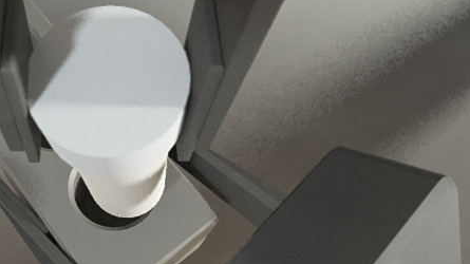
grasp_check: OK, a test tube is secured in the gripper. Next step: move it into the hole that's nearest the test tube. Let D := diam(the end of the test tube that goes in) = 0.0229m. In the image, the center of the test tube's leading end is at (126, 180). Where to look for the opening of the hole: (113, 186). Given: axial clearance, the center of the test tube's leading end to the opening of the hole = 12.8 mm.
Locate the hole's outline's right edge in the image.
(153, 190)
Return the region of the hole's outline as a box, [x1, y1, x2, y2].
[72, 149, 153, 226]
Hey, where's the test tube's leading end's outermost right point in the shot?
(160, 183)
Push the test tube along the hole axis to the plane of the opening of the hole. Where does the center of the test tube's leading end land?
(125, 194)
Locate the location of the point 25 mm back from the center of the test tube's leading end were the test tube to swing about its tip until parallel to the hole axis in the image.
(130, 146)
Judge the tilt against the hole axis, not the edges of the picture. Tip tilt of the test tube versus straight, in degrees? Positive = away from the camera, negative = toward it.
+8°
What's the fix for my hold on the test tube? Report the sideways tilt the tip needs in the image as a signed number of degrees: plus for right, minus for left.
-4°
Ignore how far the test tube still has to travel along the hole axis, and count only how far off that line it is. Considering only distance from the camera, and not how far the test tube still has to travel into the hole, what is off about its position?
It is too close to the camera
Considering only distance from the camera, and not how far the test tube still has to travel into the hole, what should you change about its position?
Move it farther from the camera
